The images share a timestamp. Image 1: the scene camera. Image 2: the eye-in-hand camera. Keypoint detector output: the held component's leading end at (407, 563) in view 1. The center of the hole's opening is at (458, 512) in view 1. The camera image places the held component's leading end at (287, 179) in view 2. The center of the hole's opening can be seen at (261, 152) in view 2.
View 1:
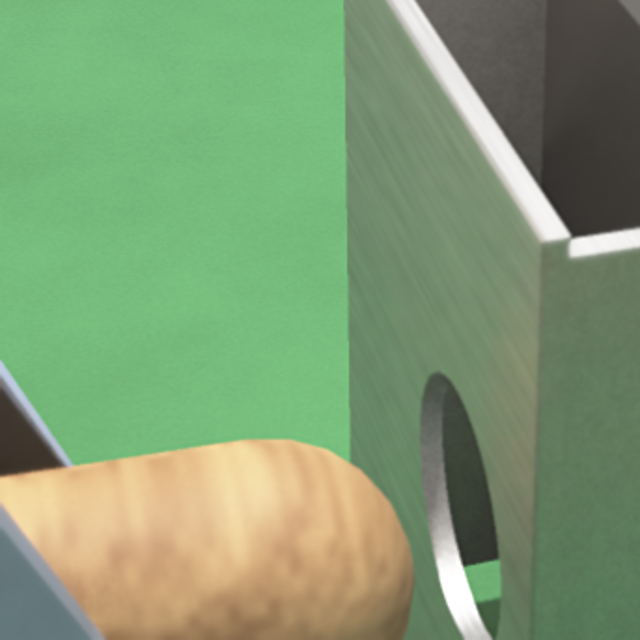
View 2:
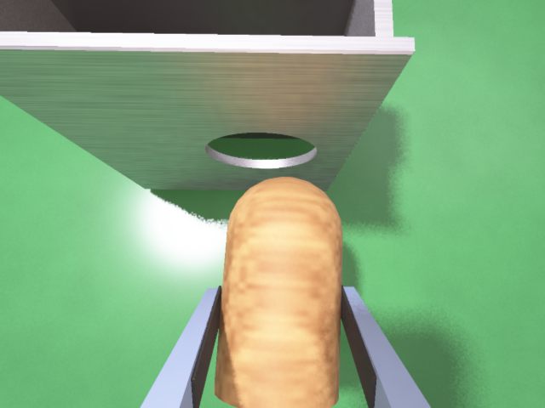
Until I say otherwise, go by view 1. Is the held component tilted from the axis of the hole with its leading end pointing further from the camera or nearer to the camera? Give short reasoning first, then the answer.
If it were straight, the held component would be seen about 78° from end-on
It's seen about 80° from end-on
Its back end leans 80 - 78 = 2° further from the camera, so its leading end points nearer to the camera
Final answer: Nearer

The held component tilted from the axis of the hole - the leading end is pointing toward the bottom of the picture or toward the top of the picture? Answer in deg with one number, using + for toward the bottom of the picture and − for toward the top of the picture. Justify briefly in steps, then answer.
Leading end at (407, 563)
30 mm back along its center line: (119, 614)
If it were straight, that would be at (120, 622)
The difference has a component of 8.7 px toward the top of the picture
At about 9.97 px/mm, that's 8.7 / 9.97 = 0.9 mm
Its back end leans asin(0.9 / 30) = 2° that way, so its leading end points toward the bottom of the picture
Final answer: 2

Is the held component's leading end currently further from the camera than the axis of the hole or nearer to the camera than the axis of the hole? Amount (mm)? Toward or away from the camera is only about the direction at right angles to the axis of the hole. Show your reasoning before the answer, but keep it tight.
View 1: leading end at (407, 563), hole at (458, 512)
View 2: leading end at (287, 179), hole at (261, 152)
Let g be the gap along the axis, d the offset away from view 1's camera, and s the offset downward in view 1
s ≈ 4.3 mm
In view 1 it looks 6.2 mm out along the axis: 0.97 g + 0.23 d = 6.2
In view 2 it looks 7.4 mm across the axis (right is positive): -0.74 d + 0.67 s = 7.4
Solving: g = 7.8 mm, d = -6.1 mm
Final answer: Nearer, 6.1 mm
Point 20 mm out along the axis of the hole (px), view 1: (278, 548)
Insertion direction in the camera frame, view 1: [0.92, -0.12, 0.38]
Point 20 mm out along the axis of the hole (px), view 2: (260, 222)
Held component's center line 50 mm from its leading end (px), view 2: (277, 369)
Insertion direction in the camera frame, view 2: [0.01, -0.98, 0.18]
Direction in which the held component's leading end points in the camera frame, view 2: [0.06, -0.98, 0.18]
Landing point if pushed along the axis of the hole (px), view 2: (287, 152)
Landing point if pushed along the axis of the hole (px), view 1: (477, 548)

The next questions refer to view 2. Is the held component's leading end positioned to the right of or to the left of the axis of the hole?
Right
